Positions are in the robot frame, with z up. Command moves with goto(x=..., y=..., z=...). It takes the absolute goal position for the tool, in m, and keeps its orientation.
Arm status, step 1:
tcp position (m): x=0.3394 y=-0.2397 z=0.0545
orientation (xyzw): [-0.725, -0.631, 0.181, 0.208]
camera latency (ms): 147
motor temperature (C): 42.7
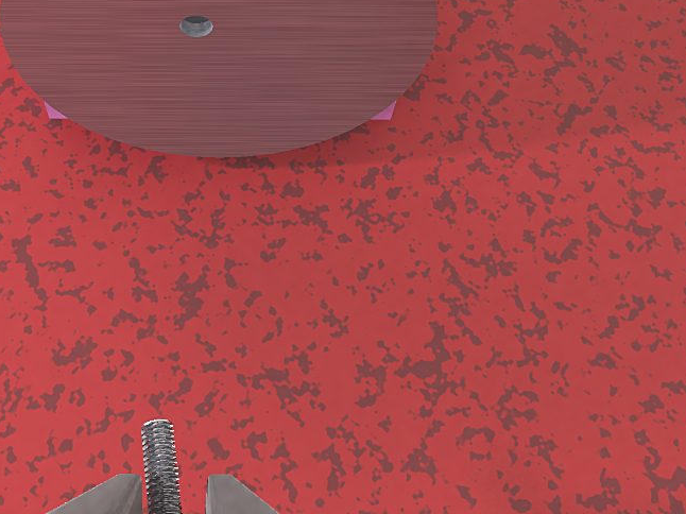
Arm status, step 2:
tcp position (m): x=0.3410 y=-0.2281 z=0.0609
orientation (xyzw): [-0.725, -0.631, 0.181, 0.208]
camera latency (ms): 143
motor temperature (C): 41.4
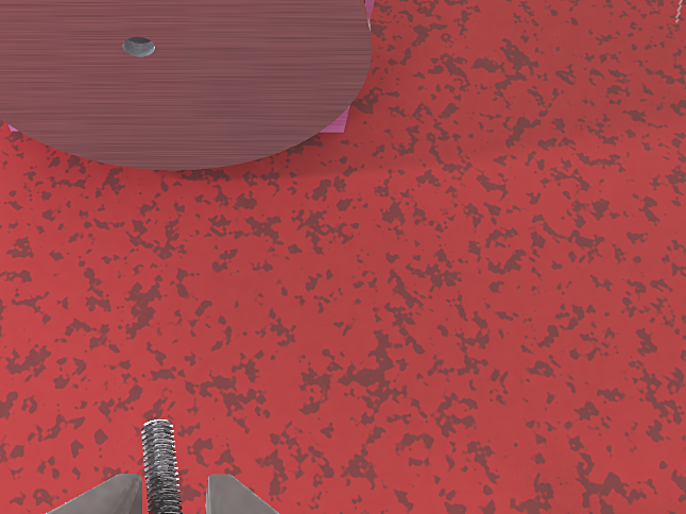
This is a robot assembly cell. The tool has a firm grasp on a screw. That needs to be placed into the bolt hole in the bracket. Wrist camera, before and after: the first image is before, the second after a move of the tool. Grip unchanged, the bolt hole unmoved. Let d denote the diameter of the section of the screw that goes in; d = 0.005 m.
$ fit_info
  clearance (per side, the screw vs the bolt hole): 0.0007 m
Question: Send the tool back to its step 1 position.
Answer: goto(x=0.3394, y=-0.2397, z=0.0545)
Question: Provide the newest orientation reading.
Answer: [-0.725, -0.631, 0.181, 0.208]
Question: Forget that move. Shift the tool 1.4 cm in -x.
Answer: goto(x=0.3270, y=-0.2281, z=0.0609)
